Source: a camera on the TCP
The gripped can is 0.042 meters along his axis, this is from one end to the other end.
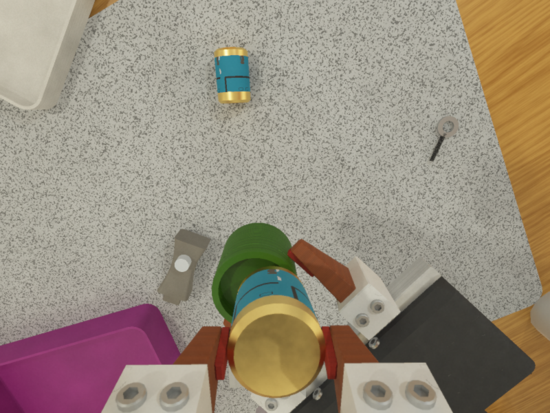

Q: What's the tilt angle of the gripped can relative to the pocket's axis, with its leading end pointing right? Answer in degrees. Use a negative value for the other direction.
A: -1

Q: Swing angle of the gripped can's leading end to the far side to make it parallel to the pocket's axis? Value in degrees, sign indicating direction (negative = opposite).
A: -11

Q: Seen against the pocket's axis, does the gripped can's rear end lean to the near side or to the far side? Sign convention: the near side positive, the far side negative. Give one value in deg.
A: 11

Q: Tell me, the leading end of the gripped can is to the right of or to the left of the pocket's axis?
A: right

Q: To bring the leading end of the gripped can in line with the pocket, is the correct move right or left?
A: left

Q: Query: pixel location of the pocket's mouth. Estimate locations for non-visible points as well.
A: [255, 292]

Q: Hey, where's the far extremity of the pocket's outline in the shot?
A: [254, 324]

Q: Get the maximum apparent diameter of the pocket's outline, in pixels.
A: 74

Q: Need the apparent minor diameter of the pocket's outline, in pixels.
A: 66

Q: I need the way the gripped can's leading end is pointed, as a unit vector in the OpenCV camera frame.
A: [-0.05, -0.09, 0.99]

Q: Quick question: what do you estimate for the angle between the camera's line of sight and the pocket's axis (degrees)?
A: 31

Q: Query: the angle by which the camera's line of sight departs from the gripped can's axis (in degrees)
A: 21

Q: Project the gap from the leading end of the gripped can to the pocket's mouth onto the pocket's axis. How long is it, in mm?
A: 4.6 mm

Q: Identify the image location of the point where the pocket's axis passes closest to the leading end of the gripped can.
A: [255, 298]

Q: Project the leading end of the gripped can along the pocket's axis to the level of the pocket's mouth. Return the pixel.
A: [271, 292]
